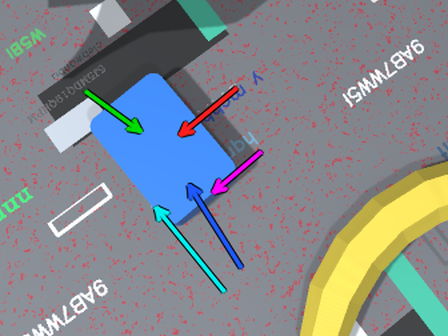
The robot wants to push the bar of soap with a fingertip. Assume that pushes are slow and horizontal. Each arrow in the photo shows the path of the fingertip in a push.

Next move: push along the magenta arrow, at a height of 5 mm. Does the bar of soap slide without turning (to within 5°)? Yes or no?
No
